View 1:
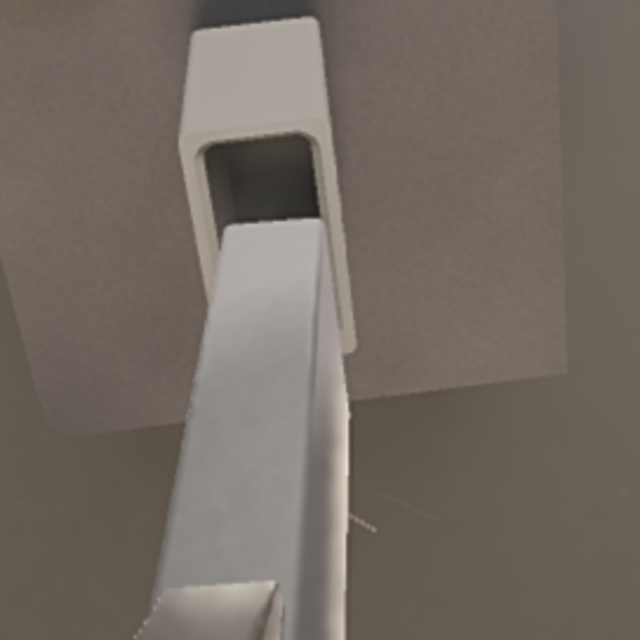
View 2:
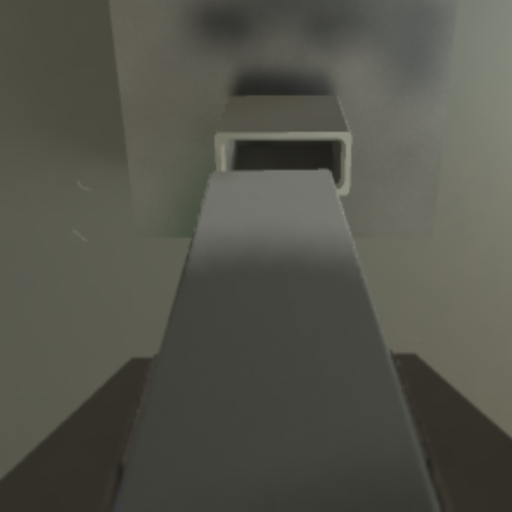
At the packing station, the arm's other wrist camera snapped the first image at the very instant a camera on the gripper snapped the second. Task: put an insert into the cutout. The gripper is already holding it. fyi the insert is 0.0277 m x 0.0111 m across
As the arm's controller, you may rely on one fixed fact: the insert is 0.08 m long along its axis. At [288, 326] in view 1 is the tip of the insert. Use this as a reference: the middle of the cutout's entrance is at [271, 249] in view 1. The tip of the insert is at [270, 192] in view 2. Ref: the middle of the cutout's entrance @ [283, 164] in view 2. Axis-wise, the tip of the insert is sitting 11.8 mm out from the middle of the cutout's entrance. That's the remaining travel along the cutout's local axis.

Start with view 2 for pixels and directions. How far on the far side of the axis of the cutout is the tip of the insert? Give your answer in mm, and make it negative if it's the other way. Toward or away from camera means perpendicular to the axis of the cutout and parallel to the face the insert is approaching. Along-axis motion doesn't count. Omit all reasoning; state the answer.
+2
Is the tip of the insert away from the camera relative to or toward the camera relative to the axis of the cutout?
away
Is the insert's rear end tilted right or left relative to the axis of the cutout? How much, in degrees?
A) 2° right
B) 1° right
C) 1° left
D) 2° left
A
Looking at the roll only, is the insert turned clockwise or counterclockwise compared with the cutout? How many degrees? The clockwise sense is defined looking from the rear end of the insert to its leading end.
0°
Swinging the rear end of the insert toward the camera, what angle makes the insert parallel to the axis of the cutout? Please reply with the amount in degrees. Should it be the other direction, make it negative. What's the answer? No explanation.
-4
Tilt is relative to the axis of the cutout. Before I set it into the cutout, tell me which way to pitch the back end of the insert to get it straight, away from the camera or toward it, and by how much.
Away from the camera by 4°
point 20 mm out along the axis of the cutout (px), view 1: [273, 353]
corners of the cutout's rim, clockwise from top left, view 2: [224, 141], [342, 140], [340, 186], [226, 187]
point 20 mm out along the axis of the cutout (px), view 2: [283, 205]
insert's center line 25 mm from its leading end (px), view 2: [271, 251]
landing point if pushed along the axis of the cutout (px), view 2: [271, 169]
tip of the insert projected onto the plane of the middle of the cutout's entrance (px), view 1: [286, 267]
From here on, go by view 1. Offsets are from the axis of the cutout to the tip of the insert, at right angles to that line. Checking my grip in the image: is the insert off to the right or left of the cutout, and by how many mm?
Right, 2 mm
